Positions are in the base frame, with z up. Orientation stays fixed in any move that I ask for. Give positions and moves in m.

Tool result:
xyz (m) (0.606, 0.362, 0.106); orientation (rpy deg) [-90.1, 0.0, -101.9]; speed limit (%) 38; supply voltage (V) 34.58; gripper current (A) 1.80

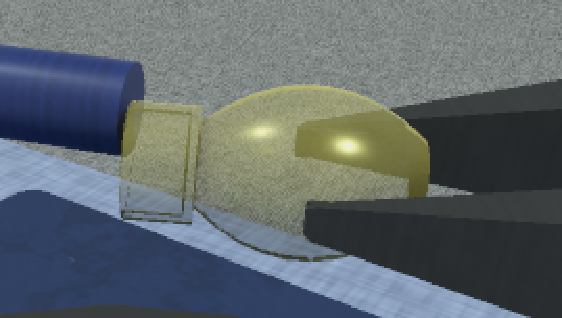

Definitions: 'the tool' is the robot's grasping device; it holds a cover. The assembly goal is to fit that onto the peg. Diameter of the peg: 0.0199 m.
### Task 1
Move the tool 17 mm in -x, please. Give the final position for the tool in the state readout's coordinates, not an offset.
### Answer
(0.589, 0.362, 0.106)
